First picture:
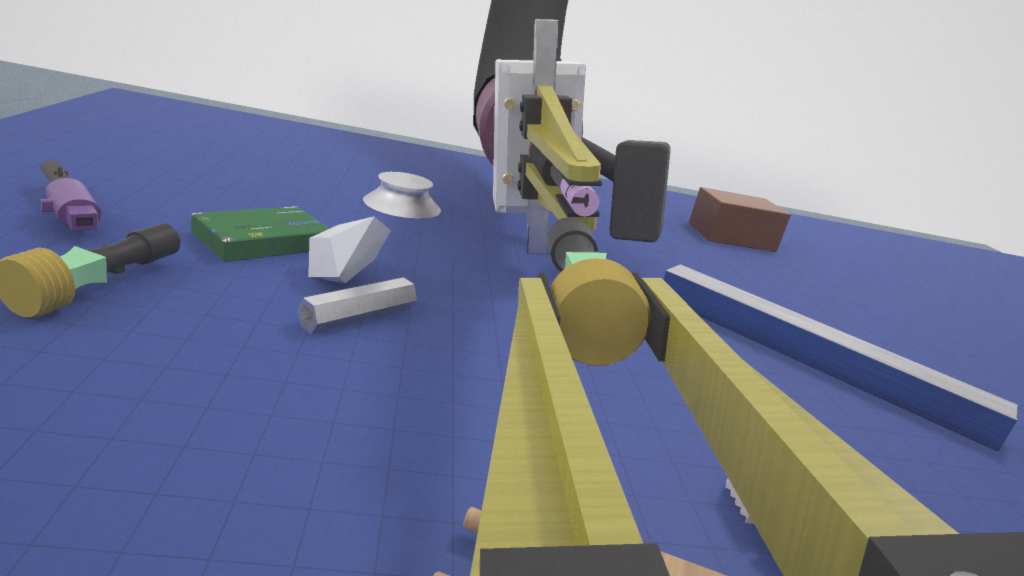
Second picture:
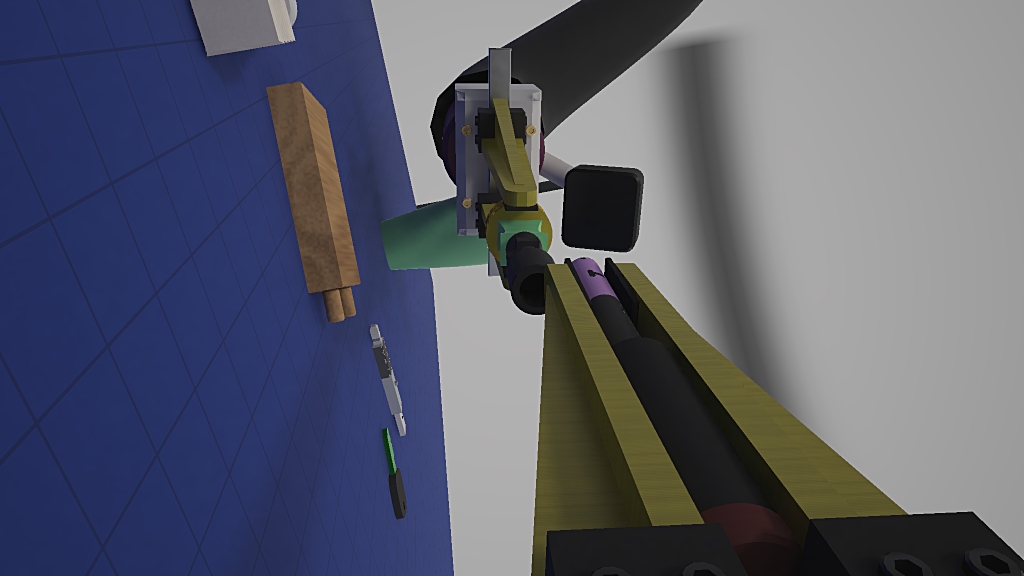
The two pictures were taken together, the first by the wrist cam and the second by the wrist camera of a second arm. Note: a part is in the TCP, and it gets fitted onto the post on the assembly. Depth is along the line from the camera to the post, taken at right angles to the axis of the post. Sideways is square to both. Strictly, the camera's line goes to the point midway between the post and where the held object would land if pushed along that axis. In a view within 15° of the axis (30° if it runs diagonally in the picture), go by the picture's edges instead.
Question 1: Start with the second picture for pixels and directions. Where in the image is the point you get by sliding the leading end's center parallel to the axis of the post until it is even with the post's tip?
(538, 291)
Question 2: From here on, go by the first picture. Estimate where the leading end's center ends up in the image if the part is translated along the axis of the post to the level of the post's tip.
(568, 237)
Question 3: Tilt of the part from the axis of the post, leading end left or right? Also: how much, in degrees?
Right, 3 deg
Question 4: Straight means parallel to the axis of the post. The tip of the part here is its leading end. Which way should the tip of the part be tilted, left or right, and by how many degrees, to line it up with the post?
Left, 3 degrees
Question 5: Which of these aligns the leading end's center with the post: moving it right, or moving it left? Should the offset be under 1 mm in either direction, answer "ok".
Right
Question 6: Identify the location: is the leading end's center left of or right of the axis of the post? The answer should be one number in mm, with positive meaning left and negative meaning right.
4.7
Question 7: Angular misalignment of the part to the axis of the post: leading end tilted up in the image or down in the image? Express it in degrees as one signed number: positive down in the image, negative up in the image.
0
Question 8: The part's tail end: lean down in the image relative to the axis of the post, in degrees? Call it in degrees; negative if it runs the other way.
0
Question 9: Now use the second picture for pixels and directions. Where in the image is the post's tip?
(583, 273)
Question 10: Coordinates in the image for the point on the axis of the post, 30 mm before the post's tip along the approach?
(563, 235)
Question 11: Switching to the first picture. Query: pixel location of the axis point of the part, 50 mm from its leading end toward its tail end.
(592, 300)
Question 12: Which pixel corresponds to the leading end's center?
(568, 238)
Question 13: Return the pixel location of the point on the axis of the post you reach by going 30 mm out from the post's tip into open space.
(606, 231)
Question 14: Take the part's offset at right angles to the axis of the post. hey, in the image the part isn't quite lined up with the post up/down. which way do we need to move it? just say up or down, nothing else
up
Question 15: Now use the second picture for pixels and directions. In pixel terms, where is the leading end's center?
(537, 290)
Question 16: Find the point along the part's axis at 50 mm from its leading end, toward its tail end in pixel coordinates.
(519, 237)
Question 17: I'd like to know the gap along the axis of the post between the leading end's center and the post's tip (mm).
0.4 mm
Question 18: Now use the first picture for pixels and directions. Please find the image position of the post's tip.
(585, 202)
